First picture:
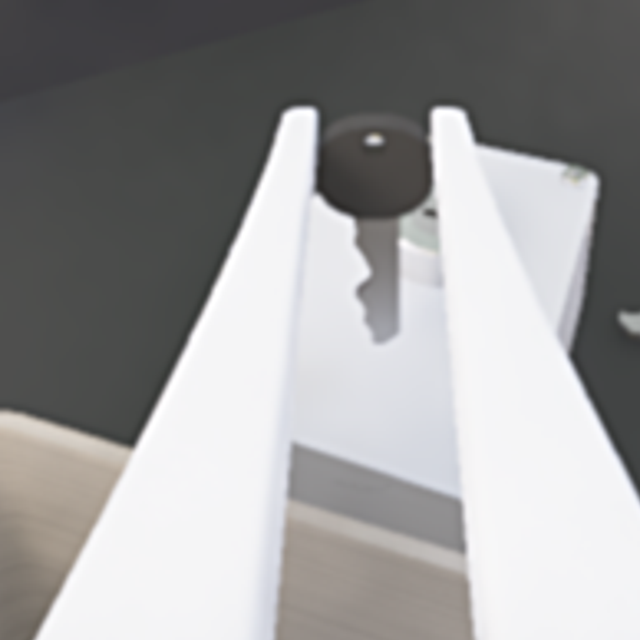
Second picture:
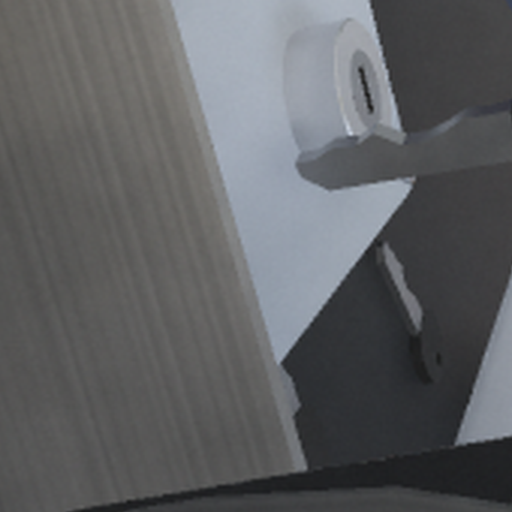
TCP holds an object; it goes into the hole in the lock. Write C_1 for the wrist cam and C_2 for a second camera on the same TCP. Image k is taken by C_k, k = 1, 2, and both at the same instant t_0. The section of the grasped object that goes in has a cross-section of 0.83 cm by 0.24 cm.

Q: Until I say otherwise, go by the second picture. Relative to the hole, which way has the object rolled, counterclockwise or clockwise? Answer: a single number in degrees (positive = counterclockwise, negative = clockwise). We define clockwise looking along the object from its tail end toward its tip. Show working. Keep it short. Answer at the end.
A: Across its tip, its midline runs from (297, 158) to (304, 172)
Matched to the hole, that would run from (298, 156) to (303, 174)
So it's rolled about 21° counterclockwise
Answer: 21
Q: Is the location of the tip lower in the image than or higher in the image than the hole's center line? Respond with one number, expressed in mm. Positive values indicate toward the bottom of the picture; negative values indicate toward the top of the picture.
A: 9.3
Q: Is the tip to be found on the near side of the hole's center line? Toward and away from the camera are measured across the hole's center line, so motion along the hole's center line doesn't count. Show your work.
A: The second picture: tip at (300, 165), hole at (365, 90)
The first picture: tip at (378, 338), hole at (441, 215)
Let g be the gap along the axis, d the offset away from the second picture's camera, and s the offset downward in the second picture
s ≈ 9.3 mm
In the second picture it looks -10.4 mm out along the axis: 0.94 g + 0.33 d - 0.01 s = -10.4
In the first picture it looks -10.7 mm across the axis (right is positive): 0.46 d + 0.89 s = -10.7
Solving: g = 3.5 mm, d = -41.3 mm
Answer: Yes
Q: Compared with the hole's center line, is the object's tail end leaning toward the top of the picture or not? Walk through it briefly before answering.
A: Tip at (300, 165)
30 mm back along its center line: (506, 130)
If it were straight, that would be at (510, 123)
The difference has a component of 5.9 px toward the bottom of the picture
At about 7.48 px/mm, that's 5.9 / 7.48 = 0.8 mm
Its tail end leans asin(0.8 / 30) = 2° that way, so its tip points toward the top of the picture
Answer: No
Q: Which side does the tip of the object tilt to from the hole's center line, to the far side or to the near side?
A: Far side
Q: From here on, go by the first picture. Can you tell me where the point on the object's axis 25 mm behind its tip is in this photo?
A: (376, 242)
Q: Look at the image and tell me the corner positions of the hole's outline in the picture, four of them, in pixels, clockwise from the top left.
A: (425, 208), (461, 216), (458, 224), (421, 215)
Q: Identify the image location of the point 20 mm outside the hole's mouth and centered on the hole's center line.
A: (445, 142)
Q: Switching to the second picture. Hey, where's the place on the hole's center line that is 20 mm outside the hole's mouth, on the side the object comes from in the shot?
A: (476, 67)
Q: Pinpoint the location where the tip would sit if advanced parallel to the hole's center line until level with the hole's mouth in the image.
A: (278, 170)
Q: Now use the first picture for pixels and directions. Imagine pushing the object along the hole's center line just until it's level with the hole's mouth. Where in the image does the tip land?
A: (378, 351)
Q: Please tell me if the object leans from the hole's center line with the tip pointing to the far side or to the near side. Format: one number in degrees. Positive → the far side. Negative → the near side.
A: 5
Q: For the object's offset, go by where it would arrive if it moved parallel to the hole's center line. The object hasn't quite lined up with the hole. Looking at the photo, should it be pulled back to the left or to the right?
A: It should be pulled back to the right.
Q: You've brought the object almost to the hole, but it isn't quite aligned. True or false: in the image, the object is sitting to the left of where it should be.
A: True
